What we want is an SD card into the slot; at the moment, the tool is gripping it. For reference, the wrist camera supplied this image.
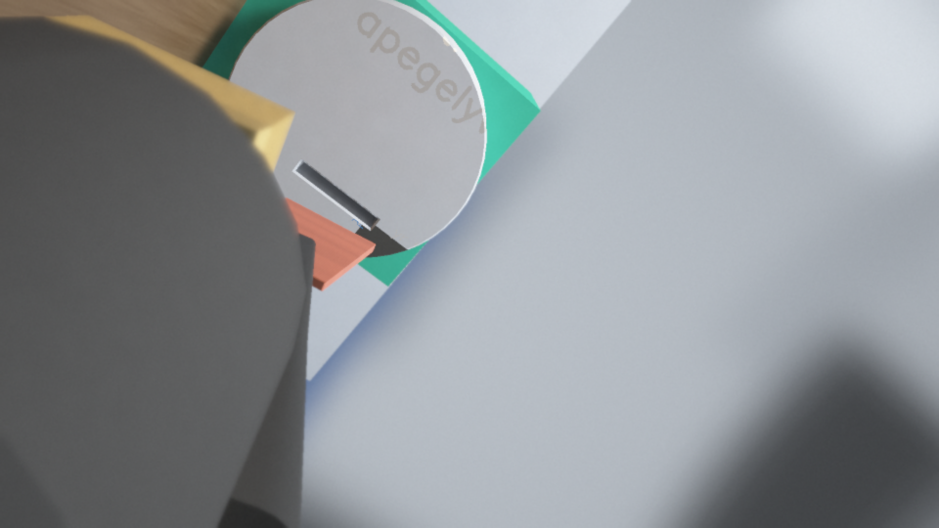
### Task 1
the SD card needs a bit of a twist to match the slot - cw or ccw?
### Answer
cw

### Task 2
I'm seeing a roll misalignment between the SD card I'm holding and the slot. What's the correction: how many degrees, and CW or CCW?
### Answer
14° CW

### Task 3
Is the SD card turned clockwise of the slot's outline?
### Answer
No.

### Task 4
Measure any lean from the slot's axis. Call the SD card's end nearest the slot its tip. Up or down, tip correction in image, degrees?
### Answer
Up 7°

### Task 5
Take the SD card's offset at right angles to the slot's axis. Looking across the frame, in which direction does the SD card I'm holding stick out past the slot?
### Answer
To the right.

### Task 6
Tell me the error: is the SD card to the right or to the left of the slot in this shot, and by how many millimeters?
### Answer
To the right, 3 millimeters

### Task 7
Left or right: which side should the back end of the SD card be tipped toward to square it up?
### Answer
Right

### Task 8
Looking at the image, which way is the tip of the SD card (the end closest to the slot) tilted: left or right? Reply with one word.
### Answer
right
